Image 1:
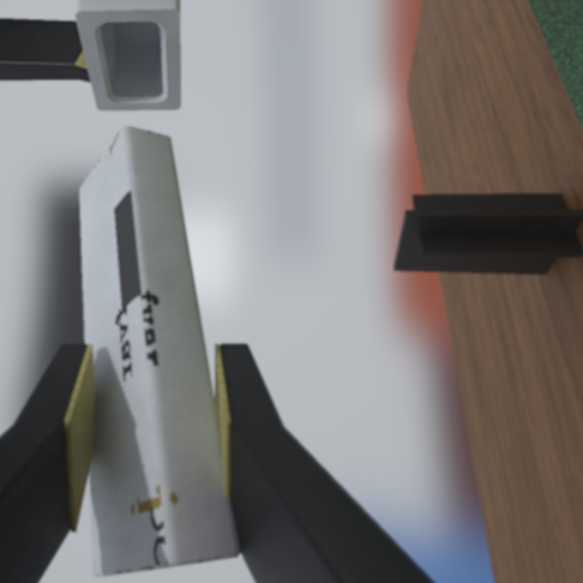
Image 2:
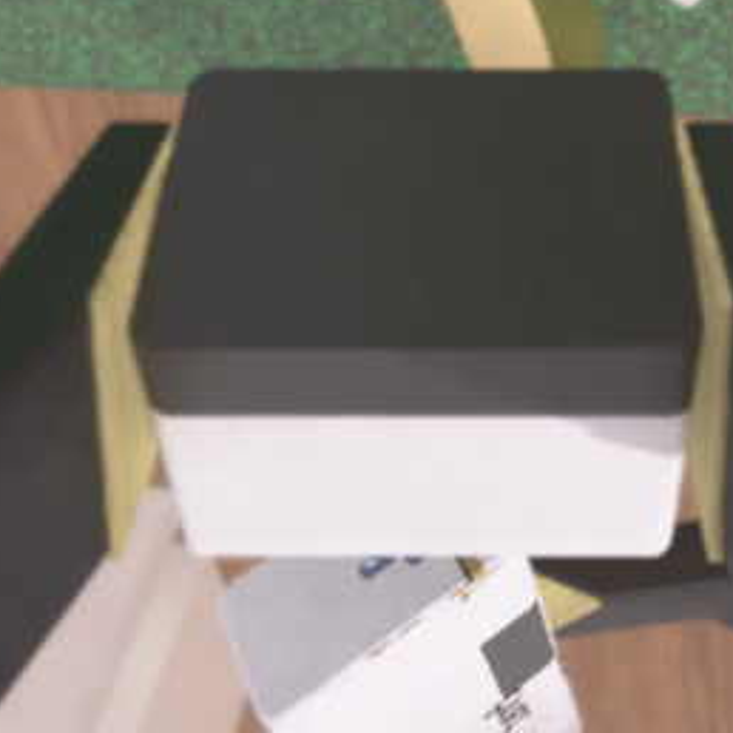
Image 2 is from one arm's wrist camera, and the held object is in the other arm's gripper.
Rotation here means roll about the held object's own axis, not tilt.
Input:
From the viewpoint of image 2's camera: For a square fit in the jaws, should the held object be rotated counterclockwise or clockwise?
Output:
clockwise
